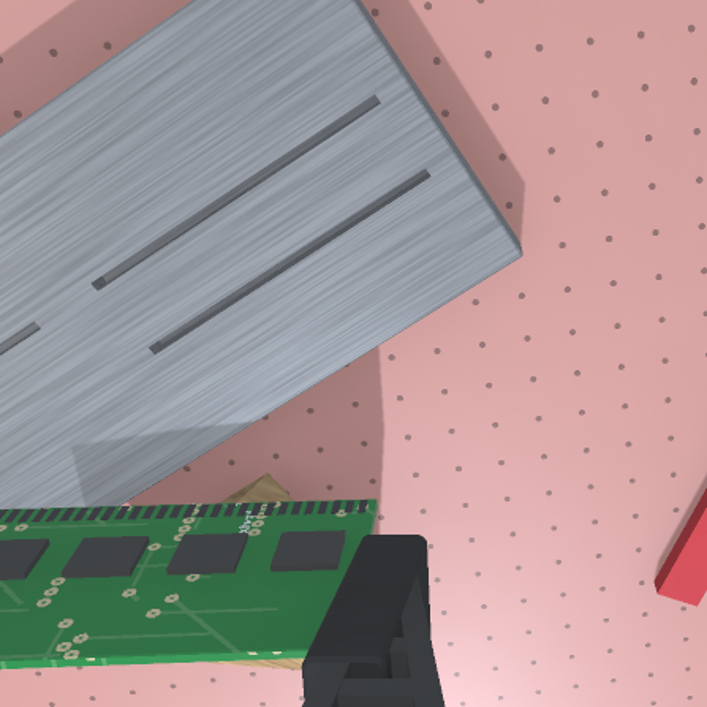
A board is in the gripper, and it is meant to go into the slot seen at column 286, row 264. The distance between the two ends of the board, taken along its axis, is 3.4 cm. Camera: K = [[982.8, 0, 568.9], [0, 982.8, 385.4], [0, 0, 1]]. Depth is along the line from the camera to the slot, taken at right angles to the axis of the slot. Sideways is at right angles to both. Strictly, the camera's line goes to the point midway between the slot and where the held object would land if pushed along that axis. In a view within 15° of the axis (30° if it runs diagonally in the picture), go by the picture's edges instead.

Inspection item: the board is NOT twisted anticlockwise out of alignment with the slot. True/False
True

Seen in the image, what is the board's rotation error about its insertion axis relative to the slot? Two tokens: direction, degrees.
clockwise 32

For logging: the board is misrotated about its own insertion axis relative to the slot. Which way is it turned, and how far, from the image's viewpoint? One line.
clockwise 32 degrees

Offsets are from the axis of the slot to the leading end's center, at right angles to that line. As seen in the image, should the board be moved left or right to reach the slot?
Right

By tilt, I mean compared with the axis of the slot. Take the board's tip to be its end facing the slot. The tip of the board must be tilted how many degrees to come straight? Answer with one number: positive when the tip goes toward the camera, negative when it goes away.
-2°

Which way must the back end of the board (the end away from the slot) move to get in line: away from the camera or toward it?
Toward it

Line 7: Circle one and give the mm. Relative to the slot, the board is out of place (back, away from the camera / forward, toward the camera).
Back, away from the camera, 20.6 mm

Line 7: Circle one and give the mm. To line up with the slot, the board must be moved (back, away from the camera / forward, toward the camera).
Forward, toward the camera, 20.6 mm
